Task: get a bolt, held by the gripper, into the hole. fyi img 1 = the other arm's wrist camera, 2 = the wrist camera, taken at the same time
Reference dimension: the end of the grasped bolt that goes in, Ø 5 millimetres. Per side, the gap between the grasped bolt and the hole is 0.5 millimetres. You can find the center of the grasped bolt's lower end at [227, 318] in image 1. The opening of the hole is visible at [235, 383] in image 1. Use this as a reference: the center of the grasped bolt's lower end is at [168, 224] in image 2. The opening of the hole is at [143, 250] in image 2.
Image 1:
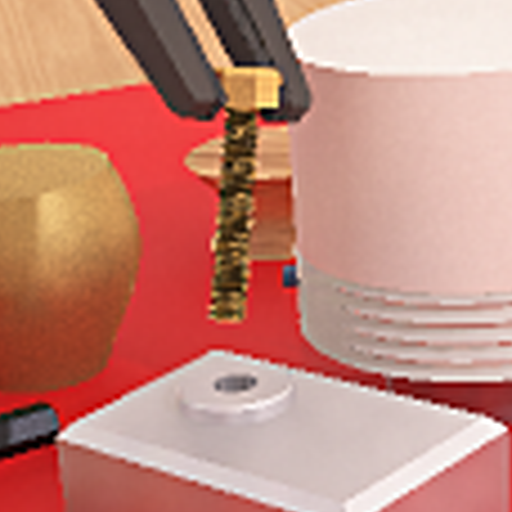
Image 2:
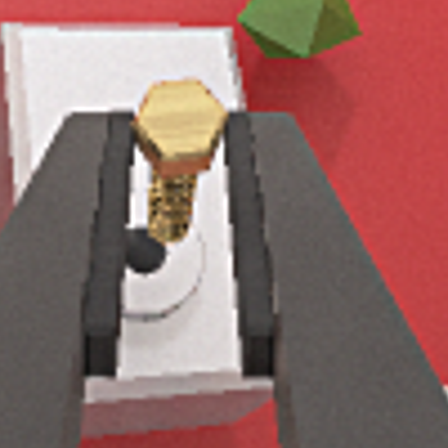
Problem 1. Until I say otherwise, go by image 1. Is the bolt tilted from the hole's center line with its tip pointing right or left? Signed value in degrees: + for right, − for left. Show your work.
Tip at [227, 318]
30 mm back along its center line: [244, 86]
If it were straight, that would be at [207, 95]
The difference has a component of 38.4 px right
At about 7.99 px/mm, that's 38.4 / 7.99 = 4.8 mm
Its back end leans asin(4.8 / 30) = 9° that way, so its tip points left
Answer: -9

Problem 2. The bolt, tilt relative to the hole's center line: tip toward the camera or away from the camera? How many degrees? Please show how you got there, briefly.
If it were straight, the bolt would be seen about 69° from end-on
It's seen about 80° from end-on
Its back end leans 80 - 69 = 11° away from the camera, so its tip points toward the camera
Answer: Toward, 11°
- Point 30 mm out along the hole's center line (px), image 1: [215, 167]
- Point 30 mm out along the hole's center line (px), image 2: [221, 155]
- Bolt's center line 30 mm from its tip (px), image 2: [179, 126]
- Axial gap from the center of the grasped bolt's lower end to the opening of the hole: 9.5 mm
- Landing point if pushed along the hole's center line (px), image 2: [146, 250]
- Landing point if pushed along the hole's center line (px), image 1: [232, 384]

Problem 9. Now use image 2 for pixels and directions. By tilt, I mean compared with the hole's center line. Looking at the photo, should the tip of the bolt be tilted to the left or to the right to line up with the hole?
To the left.
